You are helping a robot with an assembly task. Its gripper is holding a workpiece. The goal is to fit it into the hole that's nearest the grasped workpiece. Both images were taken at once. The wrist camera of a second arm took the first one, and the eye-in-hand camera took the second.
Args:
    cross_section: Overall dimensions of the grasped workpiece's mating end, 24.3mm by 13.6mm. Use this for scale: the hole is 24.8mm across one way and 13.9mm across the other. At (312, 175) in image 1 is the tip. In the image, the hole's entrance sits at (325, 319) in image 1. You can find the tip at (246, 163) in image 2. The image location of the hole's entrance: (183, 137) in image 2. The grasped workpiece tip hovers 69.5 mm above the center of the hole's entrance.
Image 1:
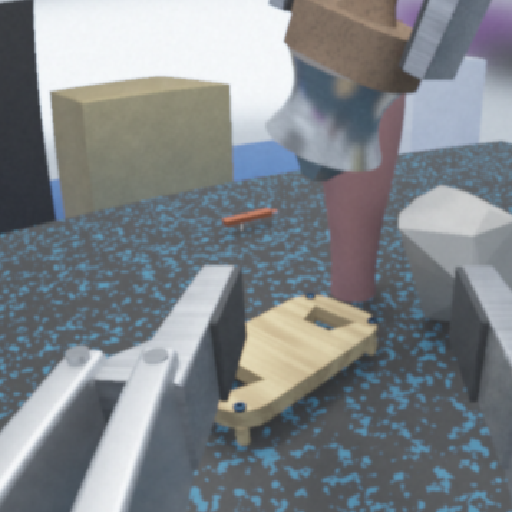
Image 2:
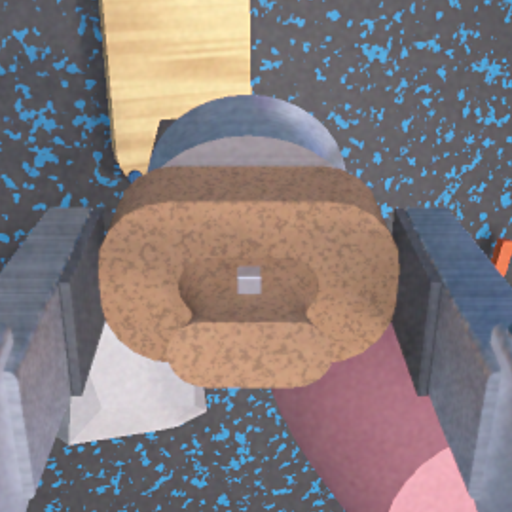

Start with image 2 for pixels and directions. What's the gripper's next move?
Tilt the workpiece's tail end 20° to the right, pivoting on its tip. Shift the workpiece 0.0023 m to the right and 0.0117 m toward the bottom of the picture. Then push it straight in.
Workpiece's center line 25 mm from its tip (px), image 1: (330, 118)
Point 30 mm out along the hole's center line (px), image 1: (326, 258)
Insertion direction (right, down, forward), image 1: [-0.02, 0.89, 0.46]
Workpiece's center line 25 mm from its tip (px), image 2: (246, 200)
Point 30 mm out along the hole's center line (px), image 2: (209, 162)
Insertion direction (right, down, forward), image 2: [-0.33, -0.38, 0.86]
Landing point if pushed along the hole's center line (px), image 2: (175, 104)
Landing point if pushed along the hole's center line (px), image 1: (312, 331)

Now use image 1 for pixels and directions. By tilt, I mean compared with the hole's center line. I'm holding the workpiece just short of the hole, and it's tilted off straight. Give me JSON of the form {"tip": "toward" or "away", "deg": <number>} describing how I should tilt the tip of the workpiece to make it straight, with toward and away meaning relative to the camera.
{"tip": "toward", "deg": 12}

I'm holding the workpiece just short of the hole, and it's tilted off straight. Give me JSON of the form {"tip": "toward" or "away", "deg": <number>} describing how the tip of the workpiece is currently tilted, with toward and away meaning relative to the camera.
{"tip": "away", "deg": 12}
